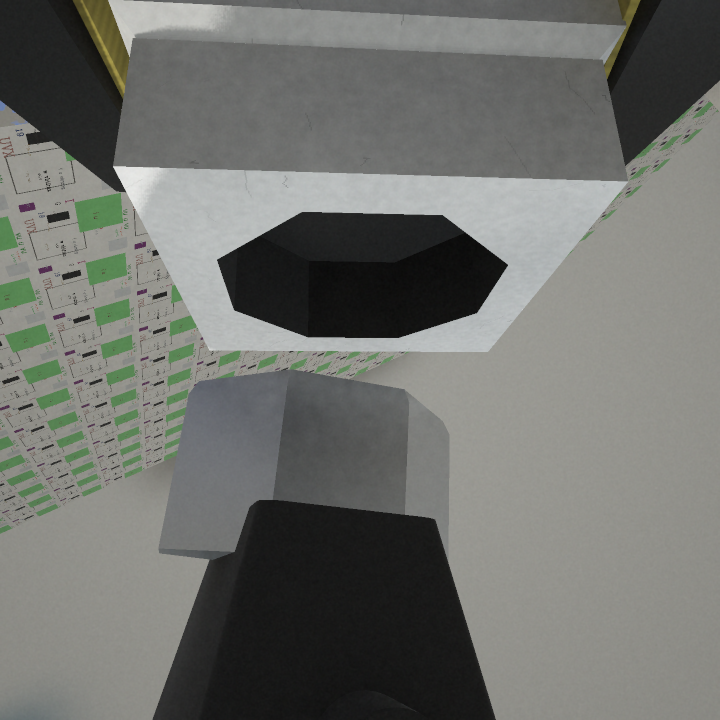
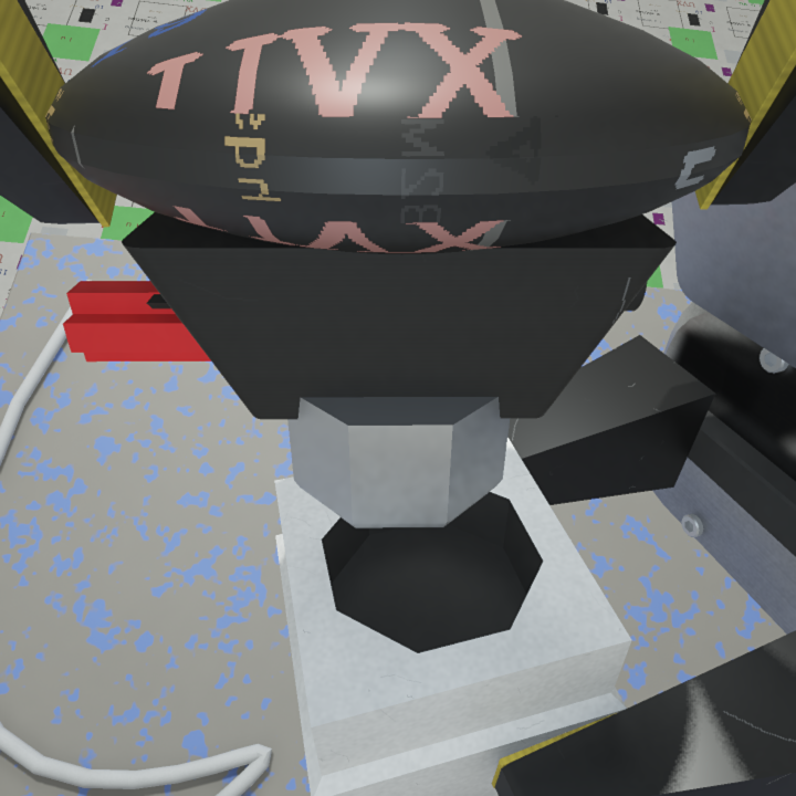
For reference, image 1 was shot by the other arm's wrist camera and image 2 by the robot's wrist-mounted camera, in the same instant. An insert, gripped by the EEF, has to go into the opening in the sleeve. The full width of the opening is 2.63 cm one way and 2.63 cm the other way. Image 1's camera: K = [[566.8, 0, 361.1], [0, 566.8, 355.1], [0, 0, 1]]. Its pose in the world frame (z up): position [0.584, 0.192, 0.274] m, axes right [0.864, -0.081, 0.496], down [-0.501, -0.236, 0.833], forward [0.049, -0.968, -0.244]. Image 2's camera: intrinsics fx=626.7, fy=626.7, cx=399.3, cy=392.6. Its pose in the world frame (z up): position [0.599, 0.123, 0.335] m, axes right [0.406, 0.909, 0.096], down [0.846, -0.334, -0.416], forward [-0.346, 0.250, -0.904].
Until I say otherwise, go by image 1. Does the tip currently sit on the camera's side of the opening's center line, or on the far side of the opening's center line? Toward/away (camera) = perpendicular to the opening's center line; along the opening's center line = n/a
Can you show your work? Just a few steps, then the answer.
Image 1: tip at (315, 415), opening at (361, 289)
Image 2: tip at (398, 462), opening at (430, 550)
Let g be the gap along the axis, d the offset away from image 1's camera, and s the offset to the right in image 1
s ≈ -4.5 mm
In image 1 it looks 11.9 mm out along the axis: 0.9 g + 0.44 d + 0.02 s = 11.9
In image 2 it looks -4.1 mm across the axis (right is positive): -0.94 d + 0.34 s = -4.1
Solving: g = 12.0 mm, d = 2.7 mm
So: Far side
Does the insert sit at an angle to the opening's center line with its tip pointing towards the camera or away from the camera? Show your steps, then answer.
If it were straight, the insert would be seen about 76° from end-on
It's seen about 74° from end-on
Its tail end leans 76 - 74 = 2° towards the camera, so its tip points away from the camera
So: Away
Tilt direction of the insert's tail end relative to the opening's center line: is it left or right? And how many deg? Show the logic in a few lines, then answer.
Tip at (315, 415)
20 mm back along its center line: (291, 649)
If it were straight, that would be at (313, 648)
The difference has a component of 22.1 px left
At about 12.07 px/mm, that's 22.1 / 12.07 = 1.8 mm
Its tail end leans asin(1.8 / 20) = 5° that way, so its tip points right
So: 5° left
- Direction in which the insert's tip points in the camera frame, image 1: [0.07, -0.92, 0.38]
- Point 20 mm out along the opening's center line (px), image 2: (432, 430)
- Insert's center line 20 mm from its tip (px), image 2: (398, 308)
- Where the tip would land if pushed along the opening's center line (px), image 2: (399, 528)
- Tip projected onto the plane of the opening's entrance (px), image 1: (316, 301)
